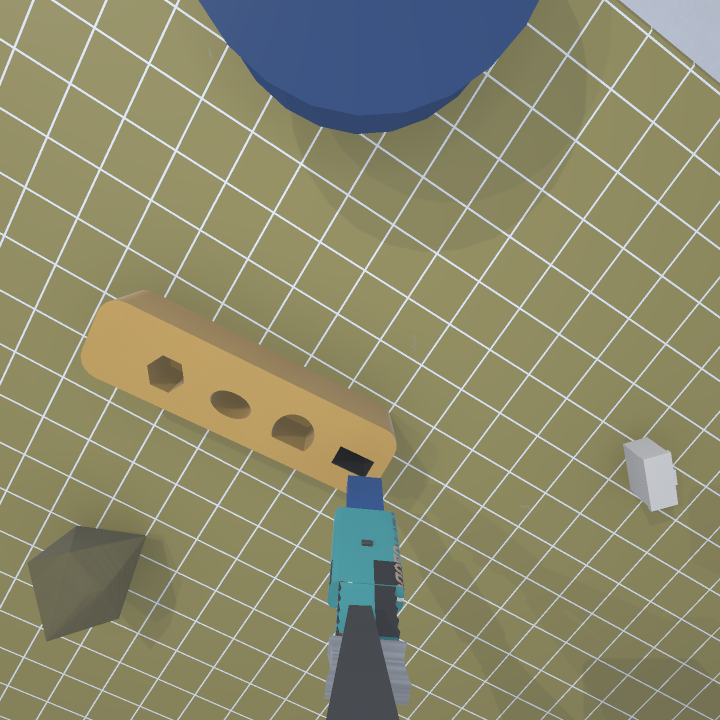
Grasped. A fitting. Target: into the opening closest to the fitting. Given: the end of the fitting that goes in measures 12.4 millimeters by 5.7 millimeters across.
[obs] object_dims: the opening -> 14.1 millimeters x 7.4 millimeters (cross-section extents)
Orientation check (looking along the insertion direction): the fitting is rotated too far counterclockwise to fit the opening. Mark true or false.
True
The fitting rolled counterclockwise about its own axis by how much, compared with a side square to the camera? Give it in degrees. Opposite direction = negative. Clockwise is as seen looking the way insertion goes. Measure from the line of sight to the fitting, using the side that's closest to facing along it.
-7
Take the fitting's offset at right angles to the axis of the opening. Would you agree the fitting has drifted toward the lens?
No
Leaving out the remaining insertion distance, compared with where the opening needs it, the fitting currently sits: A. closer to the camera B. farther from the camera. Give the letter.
B
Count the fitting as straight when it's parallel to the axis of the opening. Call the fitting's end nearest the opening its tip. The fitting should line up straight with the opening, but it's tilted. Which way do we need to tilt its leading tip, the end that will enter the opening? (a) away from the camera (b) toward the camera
a
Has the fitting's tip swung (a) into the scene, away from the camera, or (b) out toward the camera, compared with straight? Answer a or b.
b
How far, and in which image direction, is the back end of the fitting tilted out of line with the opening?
2° to the left
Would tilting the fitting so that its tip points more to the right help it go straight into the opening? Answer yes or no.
no
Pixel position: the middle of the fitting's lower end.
(363, 482)
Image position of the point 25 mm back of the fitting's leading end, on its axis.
(364, 527)
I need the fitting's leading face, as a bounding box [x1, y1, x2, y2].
[347, 475, 380, 490]
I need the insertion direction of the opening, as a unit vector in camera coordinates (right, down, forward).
[-0.03, -0.27, 0.96]
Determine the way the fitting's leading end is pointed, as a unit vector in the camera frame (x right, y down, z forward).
[0.00, -0.31, 0.95]
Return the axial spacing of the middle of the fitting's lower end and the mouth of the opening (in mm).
8.1
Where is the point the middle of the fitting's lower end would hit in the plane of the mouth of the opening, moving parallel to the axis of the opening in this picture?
(363, 471)
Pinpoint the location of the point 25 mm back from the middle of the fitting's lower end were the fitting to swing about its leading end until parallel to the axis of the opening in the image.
(366, 523)
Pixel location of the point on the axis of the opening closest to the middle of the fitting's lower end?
(353, 473)
